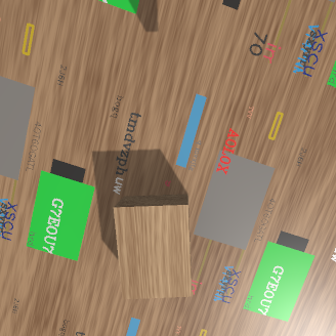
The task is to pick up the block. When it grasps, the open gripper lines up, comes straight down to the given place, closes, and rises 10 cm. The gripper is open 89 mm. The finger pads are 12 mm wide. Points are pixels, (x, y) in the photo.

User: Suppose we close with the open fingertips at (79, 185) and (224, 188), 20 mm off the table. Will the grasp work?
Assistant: No.
